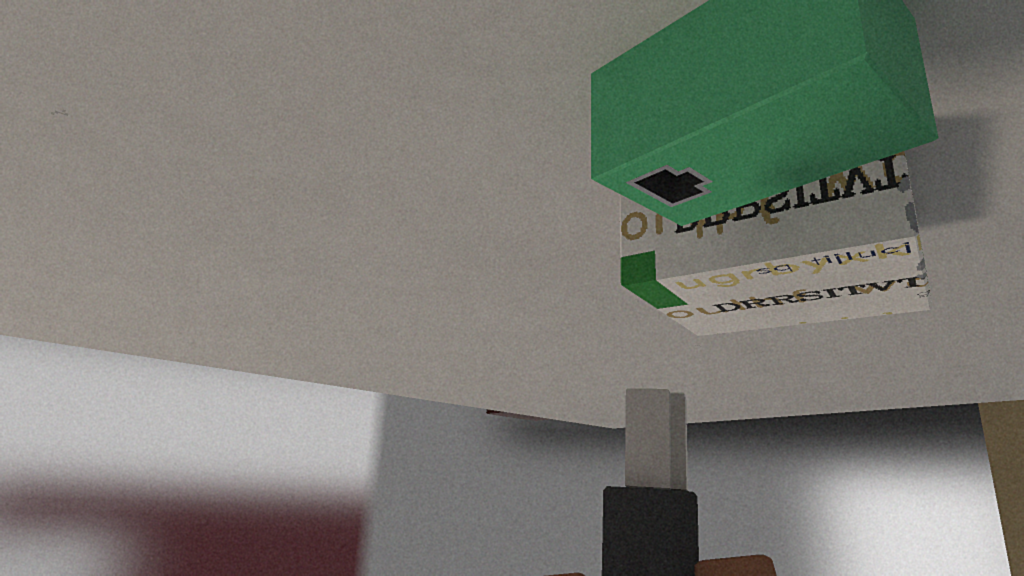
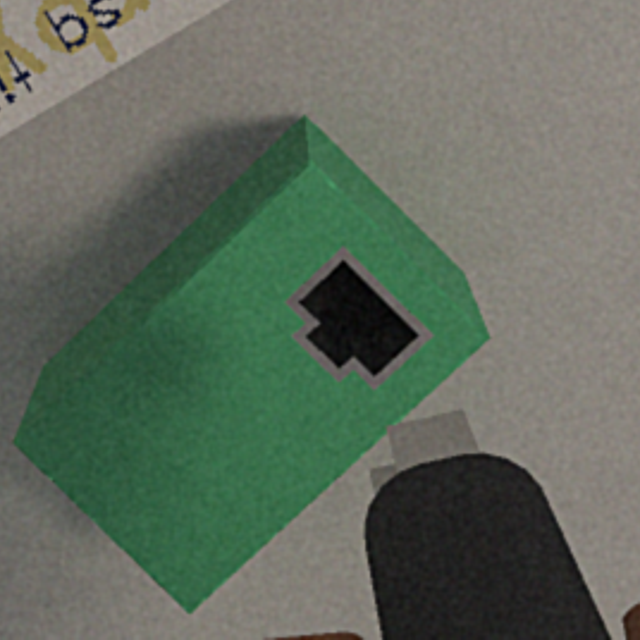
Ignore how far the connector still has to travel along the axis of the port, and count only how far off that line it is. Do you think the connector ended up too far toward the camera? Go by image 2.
No
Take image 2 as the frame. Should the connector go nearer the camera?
Yes
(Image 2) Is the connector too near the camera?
No
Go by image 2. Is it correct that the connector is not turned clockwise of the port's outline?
No
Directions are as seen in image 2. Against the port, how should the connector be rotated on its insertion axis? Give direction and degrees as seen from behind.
Anticlockwise 31.1°
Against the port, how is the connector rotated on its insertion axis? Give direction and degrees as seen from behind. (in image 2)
Clockwise 31.1°
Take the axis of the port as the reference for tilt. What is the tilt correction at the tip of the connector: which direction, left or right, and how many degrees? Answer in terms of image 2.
Right, 1.6°
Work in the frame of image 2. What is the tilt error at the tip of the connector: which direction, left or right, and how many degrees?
Left, 1.6°
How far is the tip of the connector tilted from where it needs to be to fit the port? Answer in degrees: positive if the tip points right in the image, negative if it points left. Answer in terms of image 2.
-1.6°
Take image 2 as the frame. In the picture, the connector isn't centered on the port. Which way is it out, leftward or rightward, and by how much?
Rightward, 4.4 mm
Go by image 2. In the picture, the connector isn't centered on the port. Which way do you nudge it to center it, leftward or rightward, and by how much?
Leftward, 4.4 mm
